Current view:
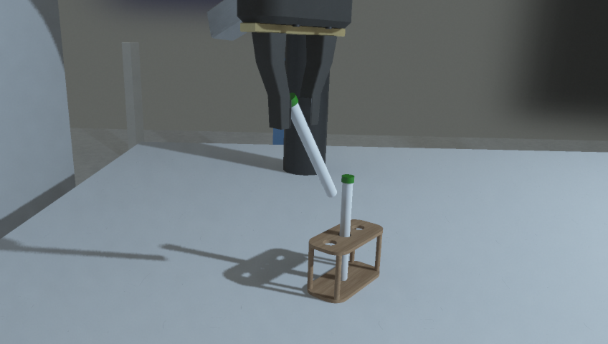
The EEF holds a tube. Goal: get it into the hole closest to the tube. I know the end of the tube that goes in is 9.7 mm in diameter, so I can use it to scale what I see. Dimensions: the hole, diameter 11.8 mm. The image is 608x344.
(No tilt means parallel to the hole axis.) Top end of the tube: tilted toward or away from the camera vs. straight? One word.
toward
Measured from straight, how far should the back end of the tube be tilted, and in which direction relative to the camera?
26°, away from the camera
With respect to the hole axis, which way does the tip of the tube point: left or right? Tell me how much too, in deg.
21 degrees right
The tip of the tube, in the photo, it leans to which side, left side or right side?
right
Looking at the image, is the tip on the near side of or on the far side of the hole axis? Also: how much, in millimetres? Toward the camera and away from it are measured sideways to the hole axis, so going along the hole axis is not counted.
Hard to tell from this view: somewhere between 2 mm to the near side and 8 mm to the far side. A closer look or another angle would help.
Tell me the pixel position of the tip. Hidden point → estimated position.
(332, 193)
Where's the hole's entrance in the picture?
(330, 242)
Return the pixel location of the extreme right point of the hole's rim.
(336, 242)
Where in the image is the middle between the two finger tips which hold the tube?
(294, 125)
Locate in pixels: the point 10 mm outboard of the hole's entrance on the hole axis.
(330, 232)
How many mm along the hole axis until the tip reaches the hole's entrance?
45 mm
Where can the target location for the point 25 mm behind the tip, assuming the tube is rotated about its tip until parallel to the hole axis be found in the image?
(333, 166)
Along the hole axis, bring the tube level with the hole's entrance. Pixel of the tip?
(329, 242)
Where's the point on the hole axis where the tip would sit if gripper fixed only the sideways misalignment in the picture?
(332, 194)
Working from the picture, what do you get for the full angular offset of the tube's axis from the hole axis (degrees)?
32
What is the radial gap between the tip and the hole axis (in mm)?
1
